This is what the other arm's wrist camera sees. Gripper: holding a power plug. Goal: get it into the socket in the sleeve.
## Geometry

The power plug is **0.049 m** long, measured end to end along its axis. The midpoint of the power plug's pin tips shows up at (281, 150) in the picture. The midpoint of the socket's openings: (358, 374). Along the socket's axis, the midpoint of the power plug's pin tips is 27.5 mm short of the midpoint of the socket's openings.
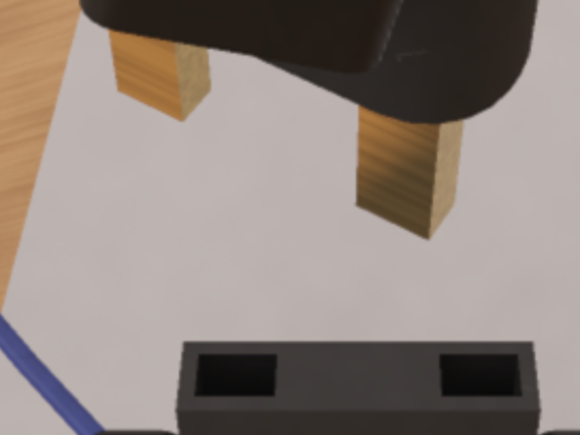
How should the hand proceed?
Tilt the power plug's rear end 8° farther from the camera, pivoting on its tip. Turn it 30° counterclockwise, as seen from its rear end. Shift the power plug 0.0060 m right. Then push it straight in.
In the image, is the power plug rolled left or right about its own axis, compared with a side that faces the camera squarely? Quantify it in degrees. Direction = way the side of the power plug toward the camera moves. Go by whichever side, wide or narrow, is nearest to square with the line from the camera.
34° left
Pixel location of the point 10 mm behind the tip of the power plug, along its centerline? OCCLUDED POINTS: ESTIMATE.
(278, 63)
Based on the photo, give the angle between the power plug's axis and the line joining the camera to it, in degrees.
39
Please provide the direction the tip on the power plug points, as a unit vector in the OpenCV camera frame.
[-0.02, 0.63, 0.78]
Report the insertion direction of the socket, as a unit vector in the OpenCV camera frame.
[0.00, 0.74, 0.68]
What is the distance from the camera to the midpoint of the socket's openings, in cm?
13.6 cm
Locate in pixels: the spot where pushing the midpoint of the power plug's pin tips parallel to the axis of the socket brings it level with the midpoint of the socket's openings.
(292, 375)
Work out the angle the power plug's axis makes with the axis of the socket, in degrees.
8
